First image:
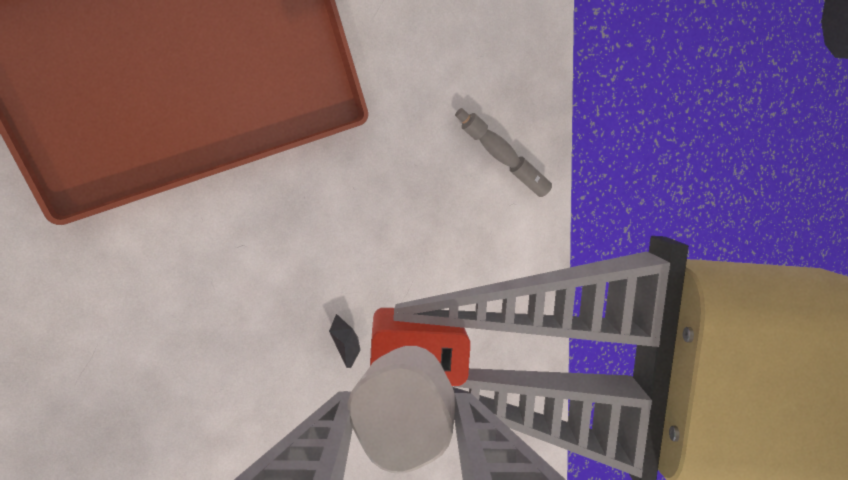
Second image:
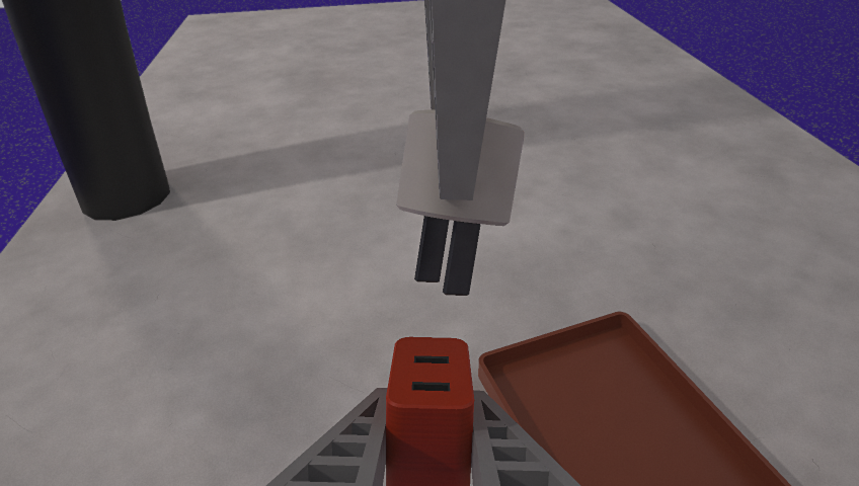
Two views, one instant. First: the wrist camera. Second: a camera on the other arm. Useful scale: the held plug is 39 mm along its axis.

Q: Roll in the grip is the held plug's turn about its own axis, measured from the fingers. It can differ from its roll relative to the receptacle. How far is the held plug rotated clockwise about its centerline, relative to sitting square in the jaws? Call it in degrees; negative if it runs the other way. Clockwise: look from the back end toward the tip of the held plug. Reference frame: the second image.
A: -29

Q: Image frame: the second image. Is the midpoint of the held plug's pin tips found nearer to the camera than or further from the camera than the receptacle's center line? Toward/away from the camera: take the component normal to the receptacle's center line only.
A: Further

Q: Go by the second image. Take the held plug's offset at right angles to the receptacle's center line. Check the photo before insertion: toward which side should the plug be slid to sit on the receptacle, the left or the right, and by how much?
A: The left, 1.6 mm

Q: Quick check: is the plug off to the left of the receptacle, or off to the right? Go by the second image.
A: It's off to the right.

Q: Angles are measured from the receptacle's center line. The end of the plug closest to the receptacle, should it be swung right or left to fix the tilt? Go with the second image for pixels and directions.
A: It should be swung right.

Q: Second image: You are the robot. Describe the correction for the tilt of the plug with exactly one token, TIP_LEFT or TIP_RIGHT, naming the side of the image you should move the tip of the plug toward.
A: TIP_RIGHT

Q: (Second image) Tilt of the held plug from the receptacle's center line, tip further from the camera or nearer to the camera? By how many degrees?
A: Nearer, 10°

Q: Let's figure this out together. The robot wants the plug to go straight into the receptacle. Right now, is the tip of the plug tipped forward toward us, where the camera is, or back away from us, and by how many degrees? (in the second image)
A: Forward toward us, 10 degrees.

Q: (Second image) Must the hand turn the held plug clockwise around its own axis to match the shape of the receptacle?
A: Yes
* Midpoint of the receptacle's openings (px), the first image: (427, 358)
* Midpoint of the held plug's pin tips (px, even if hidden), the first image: (416, 376)
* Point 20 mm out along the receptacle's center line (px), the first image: (432, 383)
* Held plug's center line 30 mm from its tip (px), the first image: (403, 407)
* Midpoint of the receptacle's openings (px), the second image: (431, 372)
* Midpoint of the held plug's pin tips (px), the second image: (440, 288)
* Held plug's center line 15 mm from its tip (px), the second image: (450, 224)
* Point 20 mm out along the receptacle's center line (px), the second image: (433, 292)
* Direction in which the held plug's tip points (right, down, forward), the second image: [-0.15, 0.98, 0.11]
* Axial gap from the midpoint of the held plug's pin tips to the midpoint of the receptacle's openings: 19.2 mm
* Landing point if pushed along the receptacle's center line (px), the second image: (438, 362)
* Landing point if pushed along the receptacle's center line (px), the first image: (413, 353)
